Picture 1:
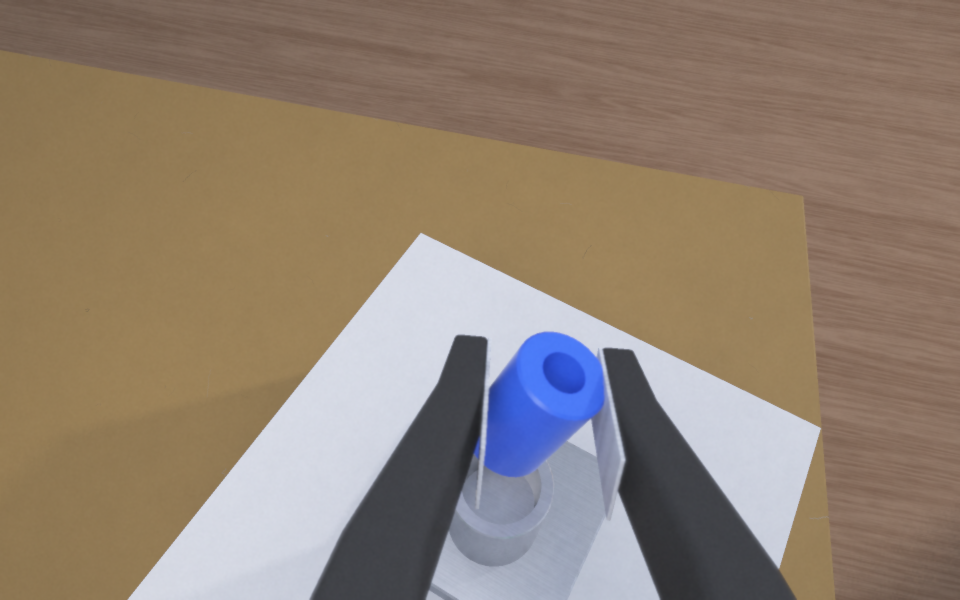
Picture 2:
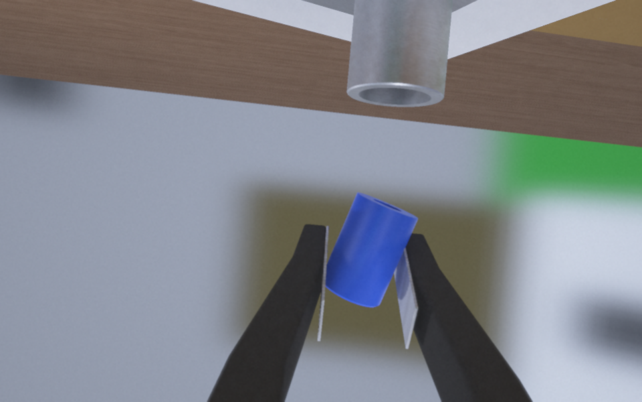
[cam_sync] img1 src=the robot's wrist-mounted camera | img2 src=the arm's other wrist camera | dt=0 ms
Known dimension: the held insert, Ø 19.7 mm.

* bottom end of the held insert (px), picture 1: [507, 435]
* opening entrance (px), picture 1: [501, 483]
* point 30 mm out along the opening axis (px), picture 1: [510, 443]
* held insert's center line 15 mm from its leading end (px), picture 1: [534, 405]
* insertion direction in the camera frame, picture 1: [-0.05, 0.54, 0.84]
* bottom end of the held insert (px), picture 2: [387, 205]
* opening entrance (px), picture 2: [394, 96]
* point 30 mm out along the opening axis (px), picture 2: [385, 197]
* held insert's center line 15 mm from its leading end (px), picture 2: [367, 250]
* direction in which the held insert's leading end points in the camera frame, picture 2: [0.38, -0.92, -0.12]
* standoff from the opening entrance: 0.032 m
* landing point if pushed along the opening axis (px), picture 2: [397, 97]
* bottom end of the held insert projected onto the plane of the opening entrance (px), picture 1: [497, 479]

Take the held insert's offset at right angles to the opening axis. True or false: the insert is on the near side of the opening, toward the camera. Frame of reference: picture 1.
False

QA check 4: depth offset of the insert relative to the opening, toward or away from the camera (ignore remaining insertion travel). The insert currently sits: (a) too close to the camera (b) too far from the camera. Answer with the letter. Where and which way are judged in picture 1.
b

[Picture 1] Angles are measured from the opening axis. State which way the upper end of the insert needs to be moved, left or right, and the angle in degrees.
Left, 16.3 degrees

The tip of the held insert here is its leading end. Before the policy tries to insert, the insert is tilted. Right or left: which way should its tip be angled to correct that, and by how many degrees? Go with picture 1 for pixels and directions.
Right, 16.3 degrees

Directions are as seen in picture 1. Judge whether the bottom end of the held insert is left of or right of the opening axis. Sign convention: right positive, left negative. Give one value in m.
-0.001

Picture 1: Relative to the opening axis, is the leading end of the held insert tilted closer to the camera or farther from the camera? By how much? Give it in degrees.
8.9° closer

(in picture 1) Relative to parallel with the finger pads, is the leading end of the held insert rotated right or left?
left

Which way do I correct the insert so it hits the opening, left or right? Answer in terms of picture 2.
left

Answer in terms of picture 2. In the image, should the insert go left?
Yes
